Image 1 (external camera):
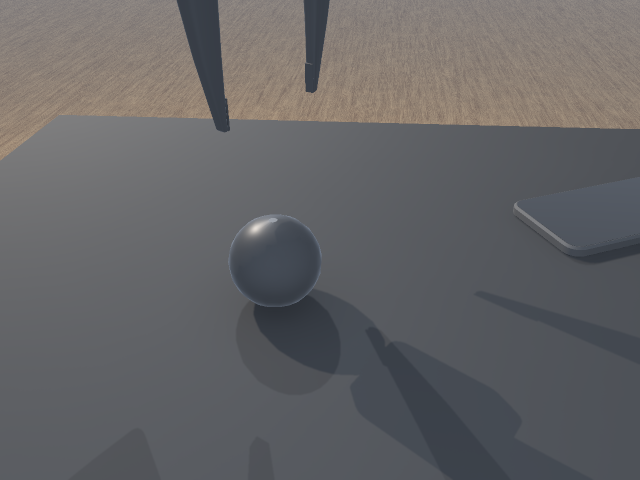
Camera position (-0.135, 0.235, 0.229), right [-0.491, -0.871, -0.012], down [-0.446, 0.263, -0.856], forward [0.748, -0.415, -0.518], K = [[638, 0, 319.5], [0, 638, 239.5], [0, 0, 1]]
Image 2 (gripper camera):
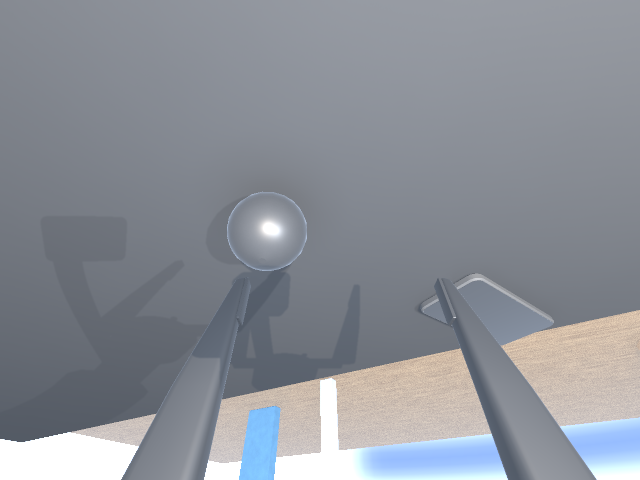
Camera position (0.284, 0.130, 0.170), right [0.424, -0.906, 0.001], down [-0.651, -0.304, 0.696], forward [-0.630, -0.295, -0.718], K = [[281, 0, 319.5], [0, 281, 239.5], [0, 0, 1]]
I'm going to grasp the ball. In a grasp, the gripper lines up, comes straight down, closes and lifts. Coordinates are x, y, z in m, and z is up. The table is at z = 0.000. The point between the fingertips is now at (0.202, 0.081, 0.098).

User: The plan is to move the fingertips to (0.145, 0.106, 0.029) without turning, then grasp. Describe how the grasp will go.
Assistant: It's held firmly, and lifts cleanly.

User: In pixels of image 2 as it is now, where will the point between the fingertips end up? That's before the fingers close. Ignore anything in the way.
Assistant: (267, 239)

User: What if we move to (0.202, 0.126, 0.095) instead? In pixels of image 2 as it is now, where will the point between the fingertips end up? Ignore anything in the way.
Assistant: (239, 245)

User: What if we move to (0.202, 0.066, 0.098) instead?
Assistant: (373, 291)

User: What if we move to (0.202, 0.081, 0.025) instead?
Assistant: (335, 185)

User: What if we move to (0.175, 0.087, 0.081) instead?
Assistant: (305, 282)
